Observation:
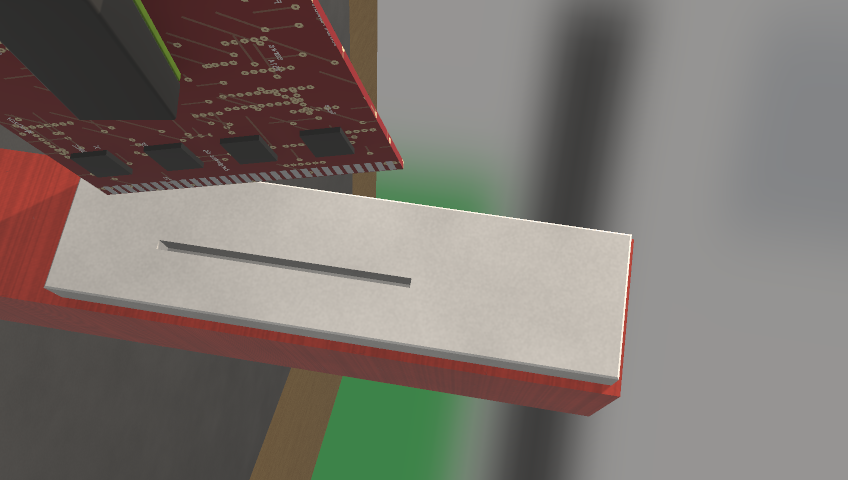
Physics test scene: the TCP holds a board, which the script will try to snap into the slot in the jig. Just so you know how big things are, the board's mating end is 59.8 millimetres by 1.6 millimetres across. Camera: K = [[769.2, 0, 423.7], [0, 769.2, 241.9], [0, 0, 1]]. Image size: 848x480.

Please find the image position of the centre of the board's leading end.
[250, 179]

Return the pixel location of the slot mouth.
[282, 263]

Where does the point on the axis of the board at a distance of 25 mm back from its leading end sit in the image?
[186, 116]

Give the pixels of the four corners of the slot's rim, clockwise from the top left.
[160, 240], [410, 278], [408, 287], [157, 249]

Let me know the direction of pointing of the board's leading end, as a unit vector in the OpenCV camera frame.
[0.20, 0.33, 0.92]

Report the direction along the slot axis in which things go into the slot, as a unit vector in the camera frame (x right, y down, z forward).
[0.04, 0.32, 0.95]

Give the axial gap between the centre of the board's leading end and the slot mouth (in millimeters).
35.7 mm

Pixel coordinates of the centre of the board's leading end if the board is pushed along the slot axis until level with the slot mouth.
[288, 239]

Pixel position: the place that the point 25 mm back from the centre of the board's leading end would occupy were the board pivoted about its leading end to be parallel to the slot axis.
[210, 116]

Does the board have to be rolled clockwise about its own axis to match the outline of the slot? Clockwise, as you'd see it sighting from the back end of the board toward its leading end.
Yes

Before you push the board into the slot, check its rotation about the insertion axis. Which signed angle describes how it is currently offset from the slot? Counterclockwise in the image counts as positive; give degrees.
+10°

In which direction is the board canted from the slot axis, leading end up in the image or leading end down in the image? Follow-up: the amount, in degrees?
Down, 1°

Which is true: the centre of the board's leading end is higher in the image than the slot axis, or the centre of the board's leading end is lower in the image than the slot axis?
Higher

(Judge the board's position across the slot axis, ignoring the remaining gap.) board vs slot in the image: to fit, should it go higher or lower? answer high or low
low

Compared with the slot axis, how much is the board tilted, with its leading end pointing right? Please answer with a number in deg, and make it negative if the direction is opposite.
9

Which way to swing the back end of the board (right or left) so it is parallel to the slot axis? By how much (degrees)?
Right, 9°

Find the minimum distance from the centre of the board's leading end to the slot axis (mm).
5.9 mm
